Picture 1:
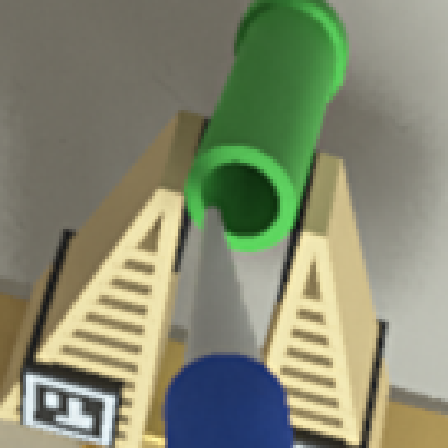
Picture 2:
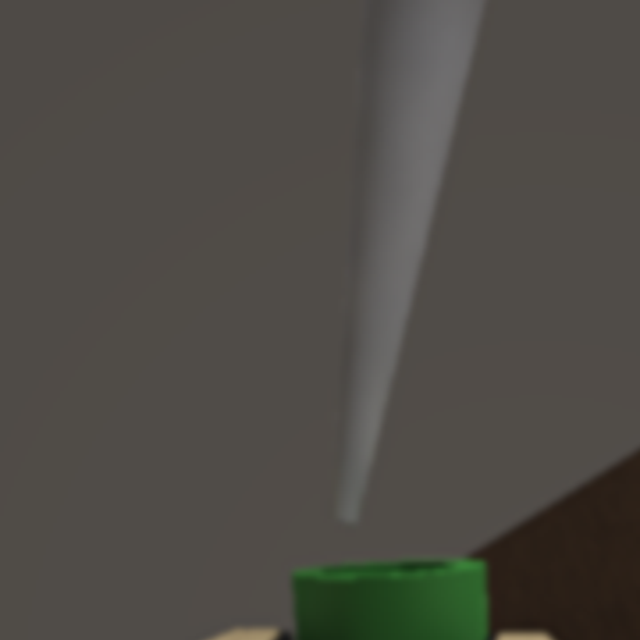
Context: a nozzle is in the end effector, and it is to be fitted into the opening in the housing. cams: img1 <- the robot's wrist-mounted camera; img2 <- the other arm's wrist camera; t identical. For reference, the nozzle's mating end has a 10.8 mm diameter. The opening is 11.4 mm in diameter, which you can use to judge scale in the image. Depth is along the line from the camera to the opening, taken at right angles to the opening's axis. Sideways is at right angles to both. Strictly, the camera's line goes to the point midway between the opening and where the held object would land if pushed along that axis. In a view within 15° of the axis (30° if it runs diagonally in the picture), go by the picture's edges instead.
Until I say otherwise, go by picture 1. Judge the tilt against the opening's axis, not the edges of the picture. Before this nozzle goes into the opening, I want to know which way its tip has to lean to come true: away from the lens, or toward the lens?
Toward the lens

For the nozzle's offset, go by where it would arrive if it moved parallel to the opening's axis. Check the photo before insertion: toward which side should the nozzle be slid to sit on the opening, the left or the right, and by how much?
The right, 3.1 mm

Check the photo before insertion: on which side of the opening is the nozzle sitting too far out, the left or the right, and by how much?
The left, 3.1 mm

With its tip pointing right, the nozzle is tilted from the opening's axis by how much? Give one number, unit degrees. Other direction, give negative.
-10
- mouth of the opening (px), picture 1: [240, 200]
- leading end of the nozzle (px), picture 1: [211, 214]
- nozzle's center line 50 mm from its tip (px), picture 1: [226, 408]
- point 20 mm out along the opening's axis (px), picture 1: [215, 273]
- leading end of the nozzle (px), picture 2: [343, 522]
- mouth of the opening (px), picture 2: [388, 568]
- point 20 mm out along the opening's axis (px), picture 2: [373, 319]
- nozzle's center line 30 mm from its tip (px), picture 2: [400, 150]
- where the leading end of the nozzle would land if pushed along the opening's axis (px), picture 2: [346, 570]
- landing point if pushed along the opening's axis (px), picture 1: [216, 200]
